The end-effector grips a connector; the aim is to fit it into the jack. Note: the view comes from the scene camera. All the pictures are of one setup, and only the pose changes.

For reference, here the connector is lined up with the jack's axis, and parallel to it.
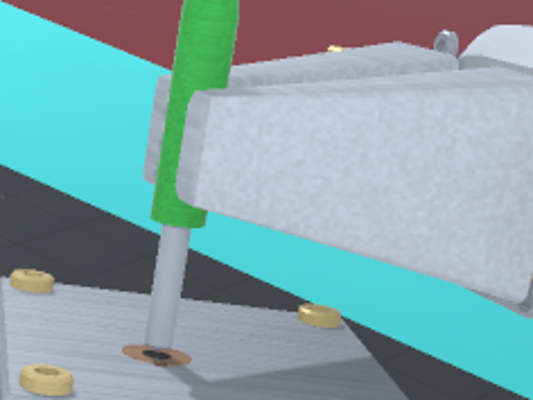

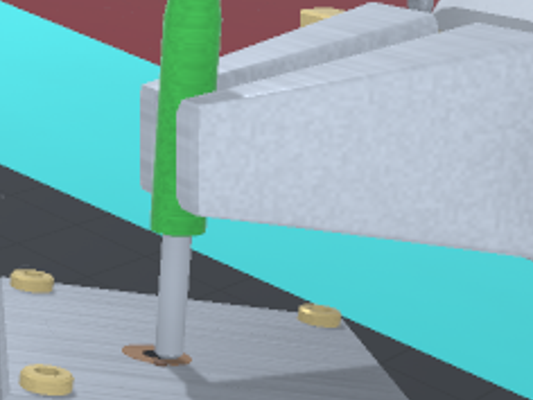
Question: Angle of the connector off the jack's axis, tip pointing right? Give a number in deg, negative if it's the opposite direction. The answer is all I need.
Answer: +5
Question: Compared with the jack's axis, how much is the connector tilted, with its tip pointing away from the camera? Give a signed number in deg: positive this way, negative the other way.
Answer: +2

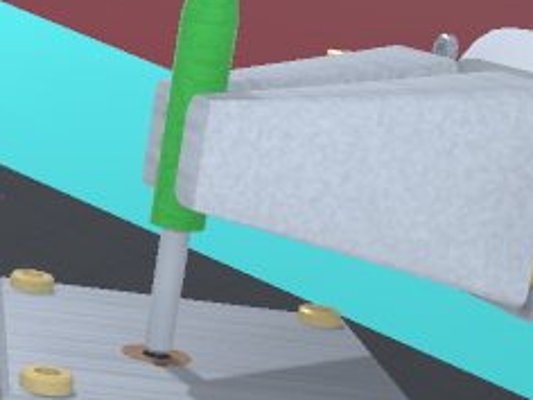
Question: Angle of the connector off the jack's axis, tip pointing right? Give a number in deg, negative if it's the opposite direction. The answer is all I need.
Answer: 0
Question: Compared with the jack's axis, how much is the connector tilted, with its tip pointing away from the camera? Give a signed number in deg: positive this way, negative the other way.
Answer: 0

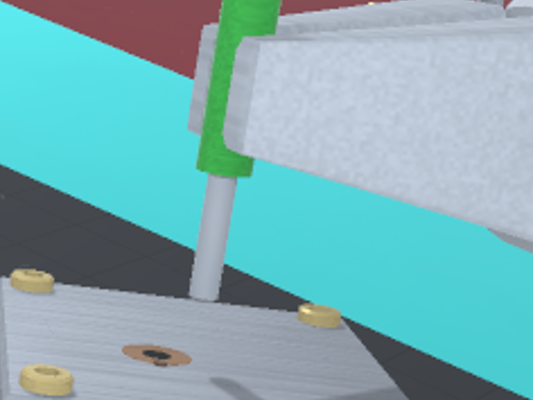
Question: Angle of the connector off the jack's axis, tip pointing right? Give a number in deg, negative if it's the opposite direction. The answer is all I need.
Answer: 0
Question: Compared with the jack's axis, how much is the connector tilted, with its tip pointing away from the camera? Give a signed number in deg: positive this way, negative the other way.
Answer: 0

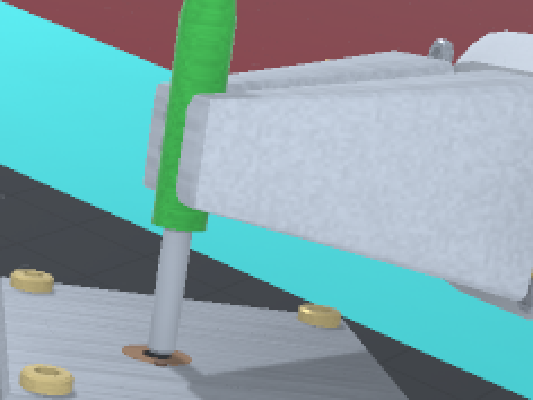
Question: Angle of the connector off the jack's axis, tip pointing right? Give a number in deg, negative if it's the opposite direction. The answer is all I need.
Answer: +1
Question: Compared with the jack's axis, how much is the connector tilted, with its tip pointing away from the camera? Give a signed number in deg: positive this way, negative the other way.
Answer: -2

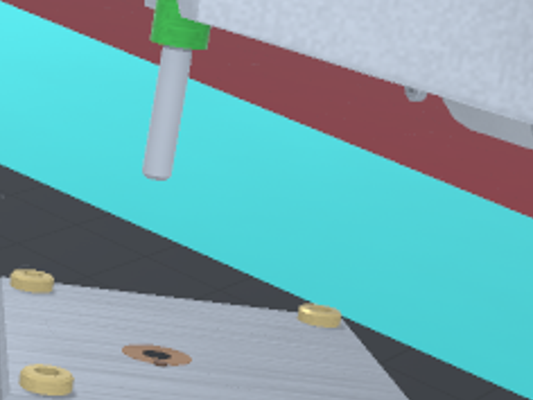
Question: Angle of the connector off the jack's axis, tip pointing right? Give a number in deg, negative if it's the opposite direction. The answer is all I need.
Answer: -1
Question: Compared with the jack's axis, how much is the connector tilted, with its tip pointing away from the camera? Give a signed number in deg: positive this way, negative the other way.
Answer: +1

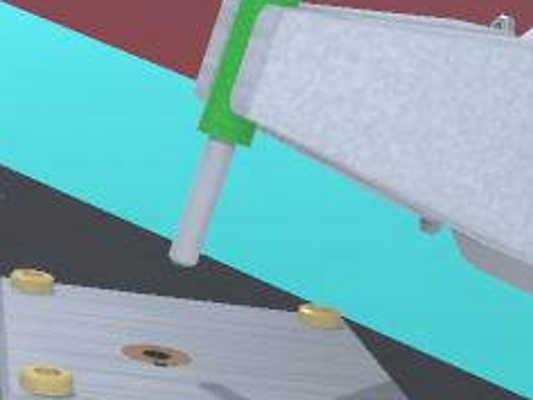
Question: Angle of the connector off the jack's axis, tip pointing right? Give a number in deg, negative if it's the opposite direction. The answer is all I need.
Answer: -10
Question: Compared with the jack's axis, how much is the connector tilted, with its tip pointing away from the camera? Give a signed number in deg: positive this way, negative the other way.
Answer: -4

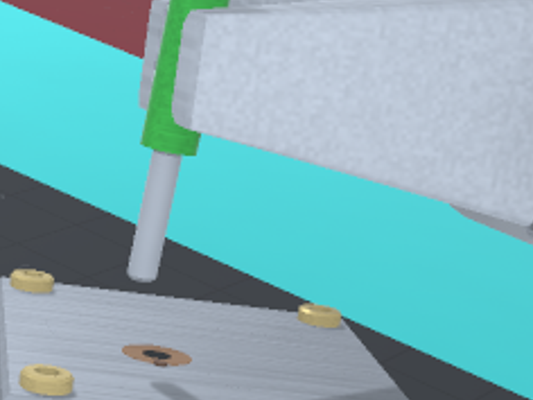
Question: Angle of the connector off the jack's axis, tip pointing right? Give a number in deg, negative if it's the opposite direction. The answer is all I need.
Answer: -3
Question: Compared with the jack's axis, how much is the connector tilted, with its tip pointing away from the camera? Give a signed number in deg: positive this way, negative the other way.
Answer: -1
